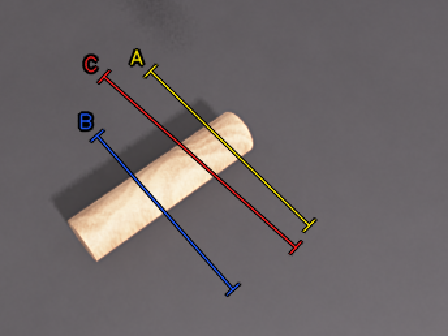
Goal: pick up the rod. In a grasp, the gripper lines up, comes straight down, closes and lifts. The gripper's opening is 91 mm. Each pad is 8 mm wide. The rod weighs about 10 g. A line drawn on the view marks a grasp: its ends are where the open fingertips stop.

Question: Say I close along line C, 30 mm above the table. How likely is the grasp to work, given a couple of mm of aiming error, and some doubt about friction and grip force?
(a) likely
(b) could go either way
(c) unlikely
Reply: c
